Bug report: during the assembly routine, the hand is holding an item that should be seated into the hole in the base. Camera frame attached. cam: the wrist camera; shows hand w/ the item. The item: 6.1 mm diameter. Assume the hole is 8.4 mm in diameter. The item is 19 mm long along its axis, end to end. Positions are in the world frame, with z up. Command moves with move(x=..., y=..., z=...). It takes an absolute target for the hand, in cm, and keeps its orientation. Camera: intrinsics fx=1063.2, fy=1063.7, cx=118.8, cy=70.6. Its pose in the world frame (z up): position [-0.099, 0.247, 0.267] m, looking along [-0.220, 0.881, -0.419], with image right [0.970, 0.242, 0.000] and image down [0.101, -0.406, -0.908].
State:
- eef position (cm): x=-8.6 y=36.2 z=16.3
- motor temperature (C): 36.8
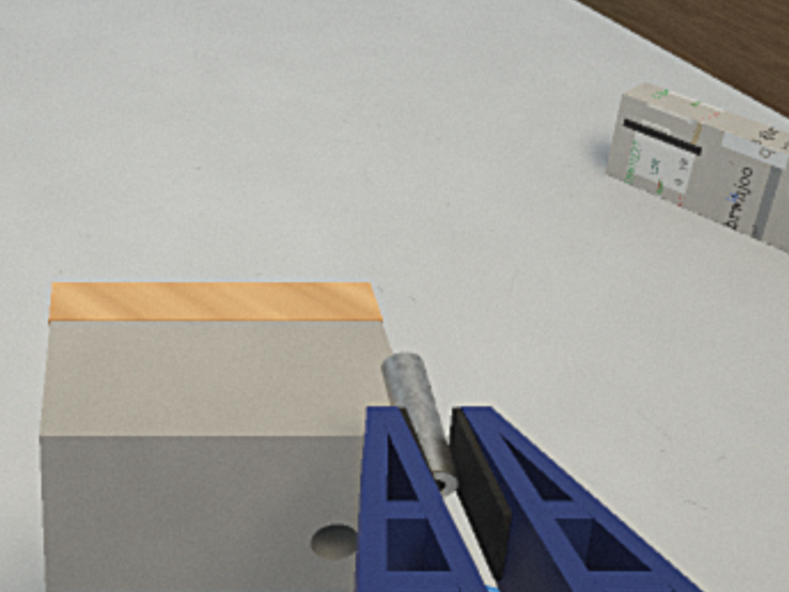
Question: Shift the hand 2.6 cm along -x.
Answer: move(x=-11.2, y=36.2, z=16.3)
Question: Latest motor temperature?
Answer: 36.8 C
